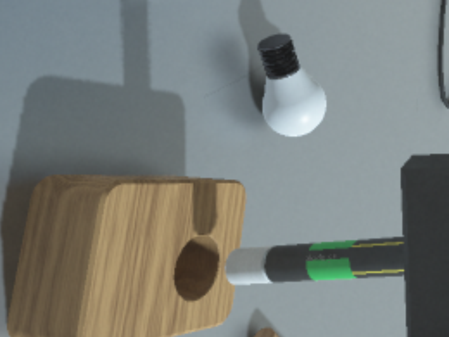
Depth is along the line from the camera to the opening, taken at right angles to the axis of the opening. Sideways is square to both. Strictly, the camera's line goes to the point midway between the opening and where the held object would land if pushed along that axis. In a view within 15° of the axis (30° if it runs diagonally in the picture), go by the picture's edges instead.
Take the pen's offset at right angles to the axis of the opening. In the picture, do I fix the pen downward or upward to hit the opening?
Fix it downward in the picture.

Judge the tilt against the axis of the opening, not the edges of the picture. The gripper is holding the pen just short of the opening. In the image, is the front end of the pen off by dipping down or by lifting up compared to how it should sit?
down

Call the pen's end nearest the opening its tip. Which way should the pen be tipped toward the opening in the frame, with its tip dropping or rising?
rising

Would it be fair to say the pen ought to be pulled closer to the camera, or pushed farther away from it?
pulled
